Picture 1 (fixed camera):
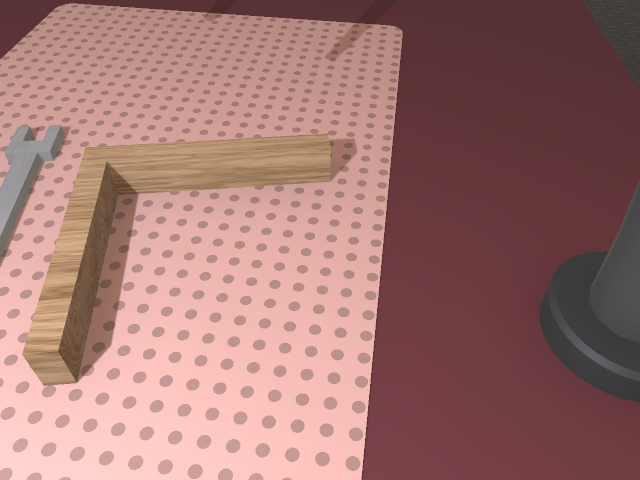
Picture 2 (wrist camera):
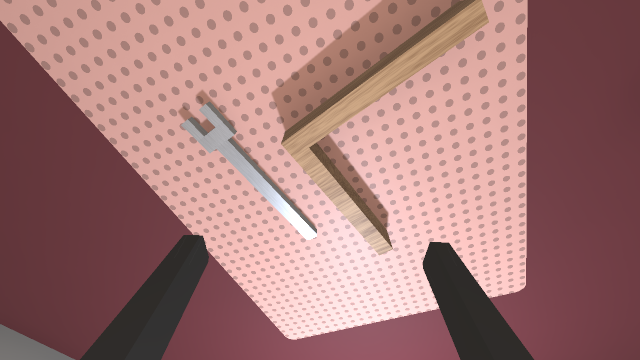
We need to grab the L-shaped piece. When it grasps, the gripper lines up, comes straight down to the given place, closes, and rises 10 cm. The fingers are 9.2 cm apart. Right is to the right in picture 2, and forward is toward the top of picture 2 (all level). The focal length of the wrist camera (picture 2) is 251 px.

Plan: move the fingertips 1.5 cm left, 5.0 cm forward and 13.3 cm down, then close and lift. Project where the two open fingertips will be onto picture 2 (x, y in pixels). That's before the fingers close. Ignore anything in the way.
[240, 70] and [359, 74]

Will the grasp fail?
Yes.

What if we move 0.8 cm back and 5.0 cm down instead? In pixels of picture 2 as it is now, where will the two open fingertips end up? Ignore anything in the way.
[242, 194] and [394, 198]

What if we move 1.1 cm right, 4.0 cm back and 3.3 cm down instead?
[261, 252] and [411, 257]

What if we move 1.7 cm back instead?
[215, 273] and [417, 279]

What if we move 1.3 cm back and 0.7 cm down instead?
[218, 254] and [414, 260]
